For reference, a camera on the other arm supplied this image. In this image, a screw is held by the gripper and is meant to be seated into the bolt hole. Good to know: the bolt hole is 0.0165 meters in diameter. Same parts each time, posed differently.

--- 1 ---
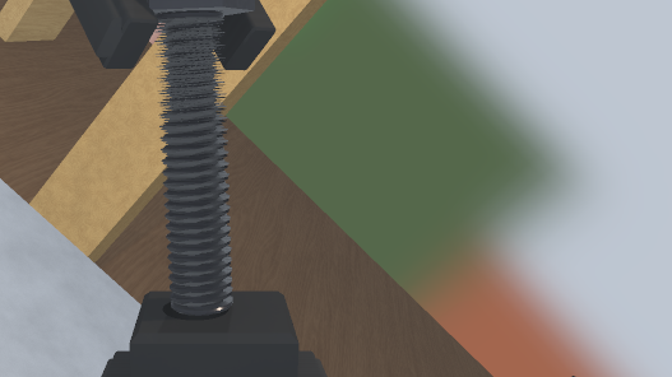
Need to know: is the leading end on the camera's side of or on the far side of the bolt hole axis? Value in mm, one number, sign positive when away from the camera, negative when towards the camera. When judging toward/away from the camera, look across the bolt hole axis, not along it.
+1.2
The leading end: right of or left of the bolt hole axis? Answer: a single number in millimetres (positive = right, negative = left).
+1.5
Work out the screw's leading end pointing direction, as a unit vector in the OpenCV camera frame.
[0.04, 0.94, 0.34]

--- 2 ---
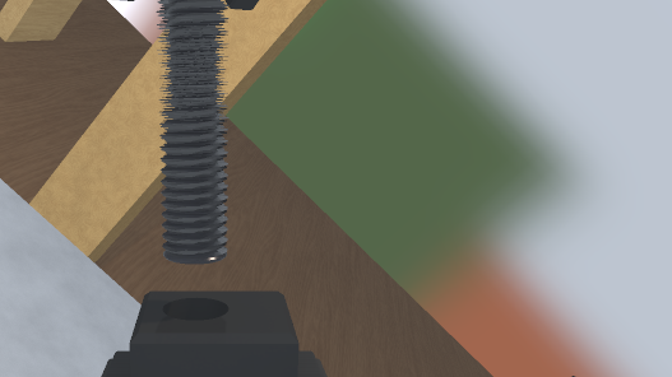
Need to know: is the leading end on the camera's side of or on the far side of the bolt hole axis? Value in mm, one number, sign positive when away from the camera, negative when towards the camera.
0.0
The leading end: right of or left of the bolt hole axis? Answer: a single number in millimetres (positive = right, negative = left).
0.0
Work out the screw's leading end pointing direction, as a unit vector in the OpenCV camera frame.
[0.00, 0.94, 0.34]
